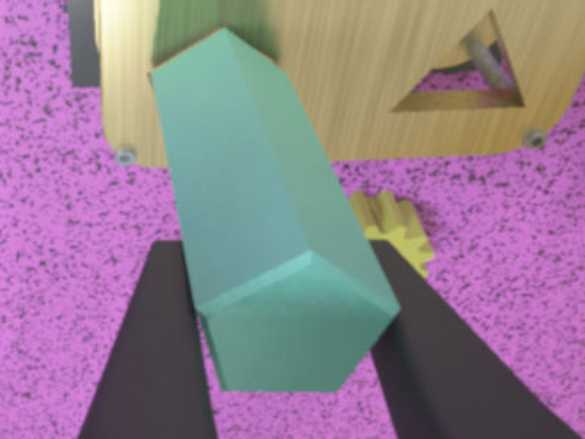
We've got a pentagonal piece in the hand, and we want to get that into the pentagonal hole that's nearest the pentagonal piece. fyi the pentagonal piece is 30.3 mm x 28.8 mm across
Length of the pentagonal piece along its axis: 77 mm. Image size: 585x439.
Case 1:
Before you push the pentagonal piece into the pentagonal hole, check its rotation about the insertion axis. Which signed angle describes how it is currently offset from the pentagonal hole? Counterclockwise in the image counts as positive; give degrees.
-3°
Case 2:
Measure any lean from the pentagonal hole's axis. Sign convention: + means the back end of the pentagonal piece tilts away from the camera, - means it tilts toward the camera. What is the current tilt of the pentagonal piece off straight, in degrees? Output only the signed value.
-9
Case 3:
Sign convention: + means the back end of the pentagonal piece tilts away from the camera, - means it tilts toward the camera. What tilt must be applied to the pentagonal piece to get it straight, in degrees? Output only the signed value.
+9
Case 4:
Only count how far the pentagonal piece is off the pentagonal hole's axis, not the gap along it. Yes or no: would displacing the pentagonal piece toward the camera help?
No
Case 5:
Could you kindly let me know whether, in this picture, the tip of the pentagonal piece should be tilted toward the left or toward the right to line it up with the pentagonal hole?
The tip should be tilted toward the right.
